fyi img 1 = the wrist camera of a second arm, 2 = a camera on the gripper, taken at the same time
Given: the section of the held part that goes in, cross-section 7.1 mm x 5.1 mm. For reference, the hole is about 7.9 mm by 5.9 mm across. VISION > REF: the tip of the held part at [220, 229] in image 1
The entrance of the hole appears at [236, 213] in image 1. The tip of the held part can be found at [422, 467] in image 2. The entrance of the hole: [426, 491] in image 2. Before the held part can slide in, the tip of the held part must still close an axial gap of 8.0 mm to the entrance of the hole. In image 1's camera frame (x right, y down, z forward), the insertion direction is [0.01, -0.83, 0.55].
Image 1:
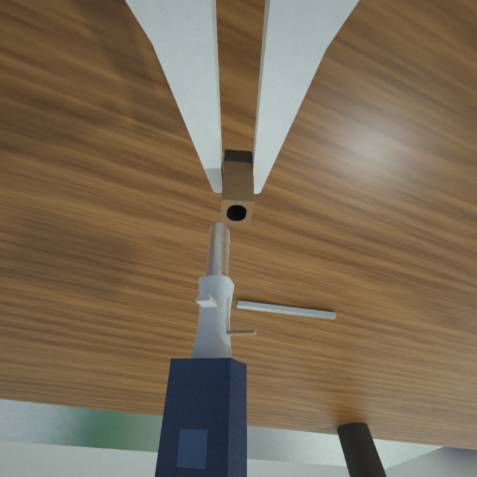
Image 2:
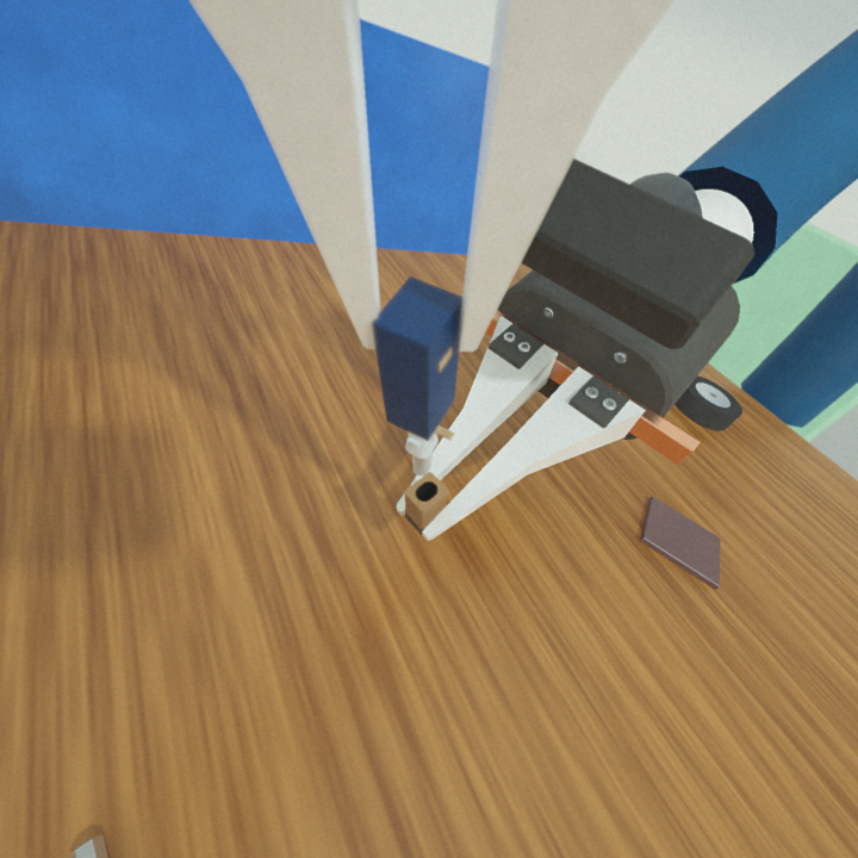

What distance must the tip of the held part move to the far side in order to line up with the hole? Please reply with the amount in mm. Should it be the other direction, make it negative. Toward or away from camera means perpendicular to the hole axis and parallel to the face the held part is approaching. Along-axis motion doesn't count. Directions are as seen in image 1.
2.3
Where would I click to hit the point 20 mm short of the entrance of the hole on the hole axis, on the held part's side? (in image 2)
[428, 464]
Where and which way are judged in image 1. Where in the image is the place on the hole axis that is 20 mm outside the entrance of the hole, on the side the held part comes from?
[235, 271]
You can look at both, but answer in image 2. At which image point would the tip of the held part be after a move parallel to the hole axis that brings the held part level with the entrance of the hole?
[421, 477]
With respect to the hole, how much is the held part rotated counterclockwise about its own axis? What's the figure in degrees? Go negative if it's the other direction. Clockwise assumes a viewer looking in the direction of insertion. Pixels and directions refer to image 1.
19
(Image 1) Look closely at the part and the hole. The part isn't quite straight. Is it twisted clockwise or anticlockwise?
anticlockwise
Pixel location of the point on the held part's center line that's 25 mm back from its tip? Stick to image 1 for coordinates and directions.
[214, 318]
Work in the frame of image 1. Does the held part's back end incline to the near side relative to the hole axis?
no
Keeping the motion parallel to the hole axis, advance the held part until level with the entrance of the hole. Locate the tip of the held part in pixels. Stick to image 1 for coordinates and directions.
[221, 207]
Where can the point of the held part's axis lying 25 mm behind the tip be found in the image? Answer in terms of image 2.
[421, 428]
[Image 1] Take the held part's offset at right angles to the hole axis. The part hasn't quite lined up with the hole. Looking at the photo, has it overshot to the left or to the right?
It has overshot to the left.
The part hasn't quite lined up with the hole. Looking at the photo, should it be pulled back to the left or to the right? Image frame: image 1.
It should be pulled back to the right.
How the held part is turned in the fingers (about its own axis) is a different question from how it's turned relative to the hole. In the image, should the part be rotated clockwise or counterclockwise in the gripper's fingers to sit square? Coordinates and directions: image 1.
counterclockwise
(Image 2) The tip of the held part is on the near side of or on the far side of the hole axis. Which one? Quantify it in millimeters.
far side, 5.0 mm
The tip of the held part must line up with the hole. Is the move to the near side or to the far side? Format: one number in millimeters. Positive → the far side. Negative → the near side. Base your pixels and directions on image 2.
-5.0
